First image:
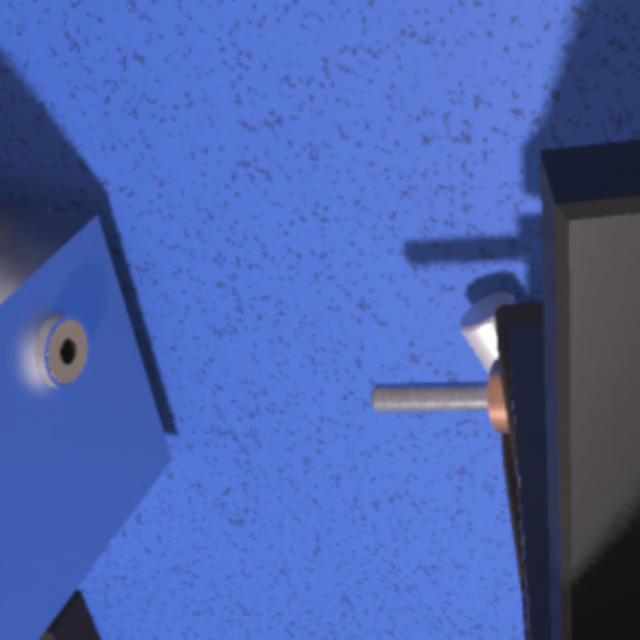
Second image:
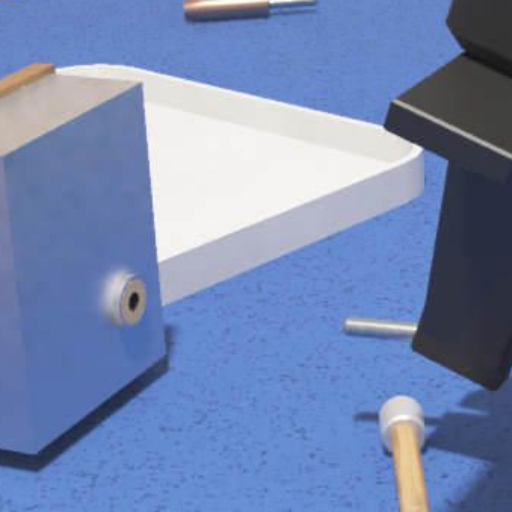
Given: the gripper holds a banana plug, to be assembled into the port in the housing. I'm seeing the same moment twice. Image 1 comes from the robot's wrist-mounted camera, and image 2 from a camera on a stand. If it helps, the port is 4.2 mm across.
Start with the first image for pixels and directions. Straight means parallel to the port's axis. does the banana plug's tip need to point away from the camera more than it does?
no
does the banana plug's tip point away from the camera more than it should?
yes
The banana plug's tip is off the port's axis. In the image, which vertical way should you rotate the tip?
Up
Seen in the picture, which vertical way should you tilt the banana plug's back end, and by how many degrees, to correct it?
Down, 8°
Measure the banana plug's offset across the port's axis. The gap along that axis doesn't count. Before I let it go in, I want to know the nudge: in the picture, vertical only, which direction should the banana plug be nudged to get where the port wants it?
Up
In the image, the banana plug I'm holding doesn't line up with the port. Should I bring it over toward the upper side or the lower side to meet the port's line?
upper
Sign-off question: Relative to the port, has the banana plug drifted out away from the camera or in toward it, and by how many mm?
In toward the camera, 0.9 mm
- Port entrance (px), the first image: (68, 351)
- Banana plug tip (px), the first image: (374, 398)
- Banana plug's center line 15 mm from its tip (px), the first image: (477, 396)
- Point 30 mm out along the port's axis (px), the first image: (241, 374)
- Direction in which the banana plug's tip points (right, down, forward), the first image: [-0.91, 0.01, 0.41]
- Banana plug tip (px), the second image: (345, 326)
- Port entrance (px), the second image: (133, 301)
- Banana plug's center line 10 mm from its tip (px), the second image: (392, 330)
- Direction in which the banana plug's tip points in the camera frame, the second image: [-0.97, -0.06, 0.24]
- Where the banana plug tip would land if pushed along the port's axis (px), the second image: (133, 296)
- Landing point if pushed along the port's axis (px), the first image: (64, 355)
